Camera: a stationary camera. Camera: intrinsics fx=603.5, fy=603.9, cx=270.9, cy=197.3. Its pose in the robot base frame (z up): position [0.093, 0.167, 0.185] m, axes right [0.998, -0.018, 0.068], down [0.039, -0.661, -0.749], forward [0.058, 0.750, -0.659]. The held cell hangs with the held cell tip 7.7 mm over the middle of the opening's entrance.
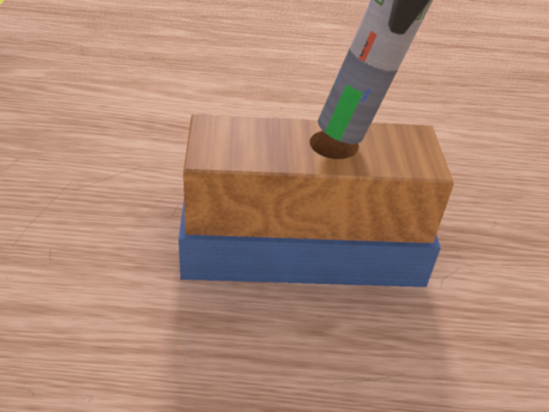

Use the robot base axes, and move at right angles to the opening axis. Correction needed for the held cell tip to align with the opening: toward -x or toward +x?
-x

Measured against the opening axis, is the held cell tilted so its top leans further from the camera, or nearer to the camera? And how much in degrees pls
Further, 7.3 deg

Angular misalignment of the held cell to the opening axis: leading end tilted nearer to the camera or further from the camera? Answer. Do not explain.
Nearer

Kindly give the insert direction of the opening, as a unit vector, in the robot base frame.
[0.00, 0.00, -1.00]

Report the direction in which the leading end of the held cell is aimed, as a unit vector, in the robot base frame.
[-0.26, -0.07, -0.96]

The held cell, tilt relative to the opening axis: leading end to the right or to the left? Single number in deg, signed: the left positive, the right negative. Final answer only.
14.0

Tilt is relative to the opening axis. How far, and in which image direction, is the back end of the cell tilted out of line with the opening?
14.0° to the right

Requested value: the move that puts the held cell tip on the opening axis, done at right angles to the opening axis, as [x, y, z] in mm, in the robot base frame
[-1.5, 0.1, 0.0]
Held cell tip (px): x=340, y=129
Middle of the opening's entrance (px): x=334, y=144
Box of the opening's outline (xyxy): [309, 129, 358, 159]
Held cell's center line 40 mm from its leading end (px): x=380, y=44
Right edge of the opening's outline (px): x=358, y=148
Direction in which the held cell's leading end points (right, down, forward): [-0.32, 0.76, 0.56]
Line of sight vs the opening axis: 54.6 deg
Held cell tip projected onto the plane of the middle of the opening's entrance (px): x=337, y=144
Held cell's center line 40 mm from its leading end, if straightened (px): x=355, y=43
